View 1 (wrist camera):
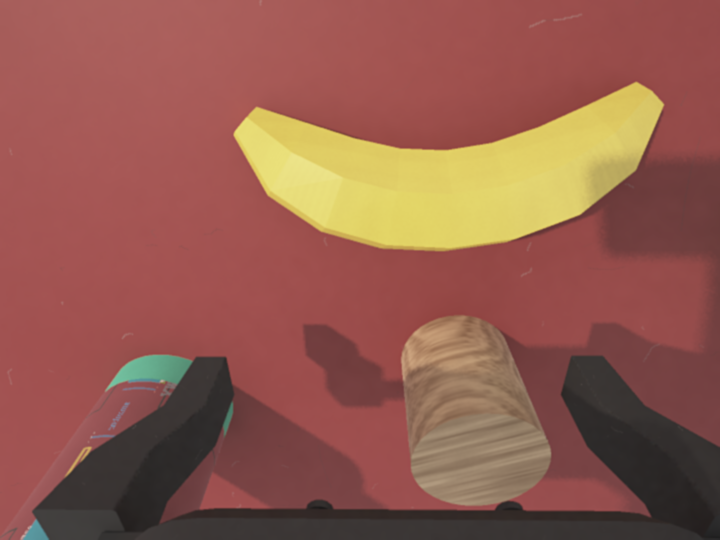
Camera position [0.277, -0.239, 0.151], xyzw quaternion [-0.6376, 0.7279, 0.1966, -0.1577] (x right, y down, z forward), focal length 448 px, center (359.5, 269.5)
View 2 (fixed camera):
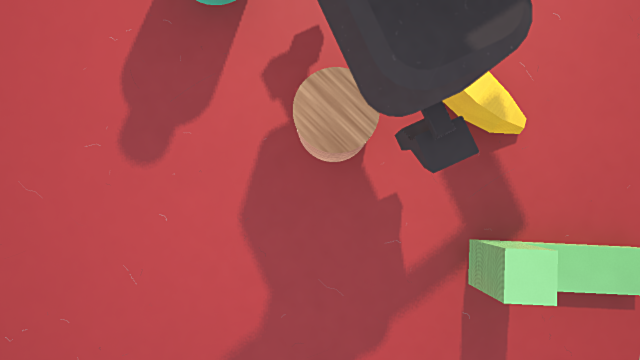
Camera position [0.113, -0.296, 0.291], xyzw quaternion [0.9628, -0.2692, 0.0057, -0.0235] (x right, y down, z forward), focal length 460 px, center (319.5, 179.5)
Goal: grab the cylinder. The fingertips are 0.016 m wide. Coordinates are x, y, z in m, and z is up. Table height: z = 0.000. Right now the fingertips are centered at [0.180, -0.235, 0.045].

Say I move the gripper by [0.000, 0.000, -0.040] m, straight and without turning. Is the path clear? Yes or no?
Yes
